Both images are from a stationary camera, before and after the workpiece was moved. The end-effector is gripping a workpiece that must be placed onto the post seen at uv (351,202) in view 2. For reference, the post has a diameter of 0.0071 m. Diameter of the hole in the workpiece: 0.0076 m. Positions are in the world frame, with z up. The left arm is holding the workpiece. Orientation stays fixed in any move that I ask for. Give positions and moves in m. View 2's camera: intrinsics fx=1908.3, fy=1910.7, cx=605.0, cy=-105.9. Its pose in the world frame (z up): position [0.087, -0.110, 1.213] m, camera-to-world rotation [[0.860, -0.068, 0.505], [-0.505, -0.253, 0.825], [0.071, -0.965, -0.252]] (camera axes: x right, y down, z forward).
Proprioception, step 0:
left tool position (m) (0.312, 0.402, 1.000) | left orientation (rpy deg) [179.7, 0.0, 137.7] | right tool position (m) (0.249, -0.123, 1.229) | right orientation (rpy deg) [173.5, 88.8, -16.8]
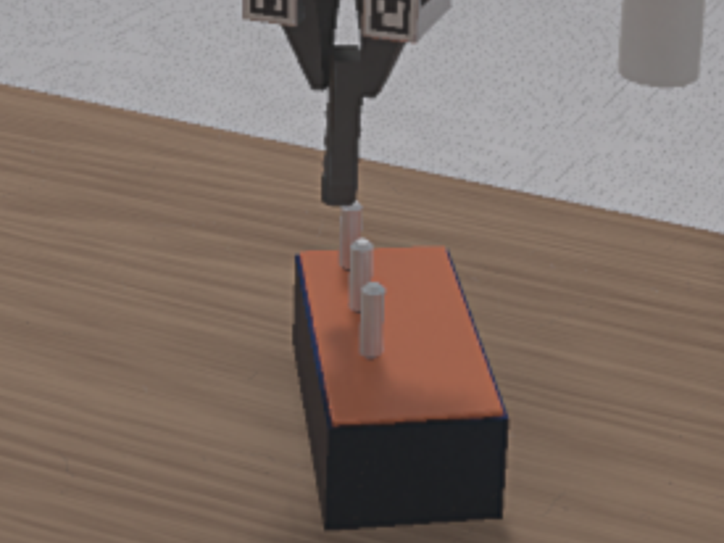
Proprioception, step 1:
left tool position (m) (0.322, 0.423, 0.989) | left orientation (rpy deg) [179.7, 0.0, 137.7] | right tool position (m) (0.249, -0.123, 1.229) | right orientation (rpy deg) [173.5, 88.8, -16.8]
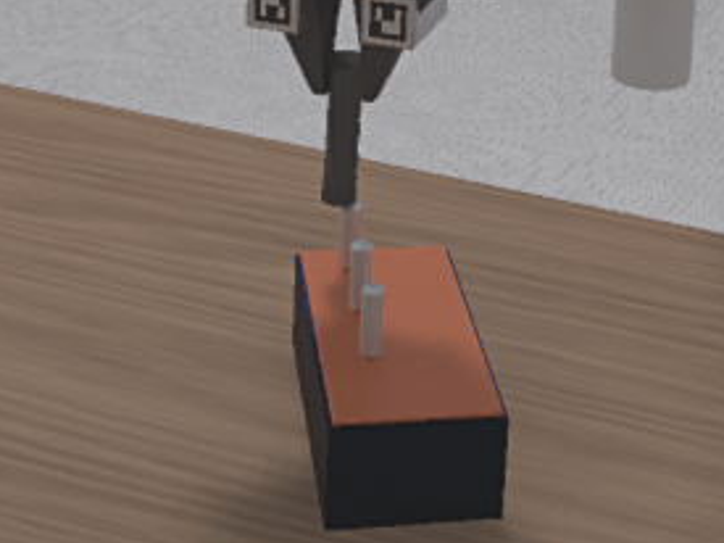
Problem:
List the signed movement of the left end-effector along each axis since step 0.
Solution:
(0.010, 0.021, -0.011)
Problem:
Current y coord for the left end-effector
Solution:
0.423 m
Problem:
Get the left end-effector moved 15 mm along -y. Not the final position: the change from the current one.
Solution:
(0.000, -0.015, 0.000)
